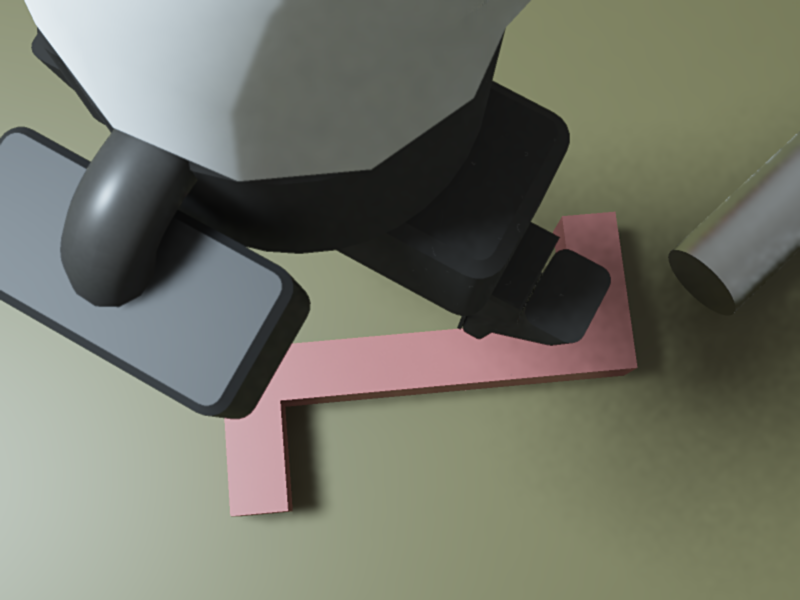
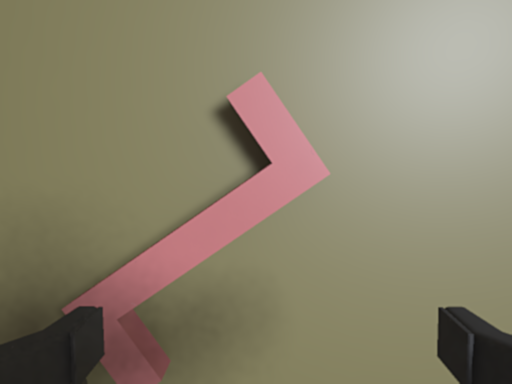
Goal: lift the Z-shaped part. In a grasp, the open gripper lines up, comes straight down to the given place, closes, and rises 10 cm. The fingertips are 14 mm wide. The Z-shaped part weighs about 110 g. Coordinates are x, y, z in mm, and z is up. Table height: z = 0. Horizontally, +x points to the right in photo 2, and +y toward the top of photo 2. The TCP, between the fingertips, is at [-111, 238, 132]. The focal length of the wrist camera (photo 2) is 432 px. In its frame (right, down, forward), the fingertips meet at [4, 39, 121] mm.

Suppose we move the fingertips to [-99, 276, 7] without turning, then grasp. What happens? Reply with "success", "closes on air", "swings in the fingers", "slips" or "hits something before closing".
success

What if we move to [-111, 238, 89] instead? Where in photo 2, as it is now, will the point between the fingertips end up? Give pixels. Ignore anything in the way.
[268, 284]

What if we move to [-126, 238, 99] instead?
[226, 292]

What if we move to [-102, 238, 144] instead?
[304, 353]
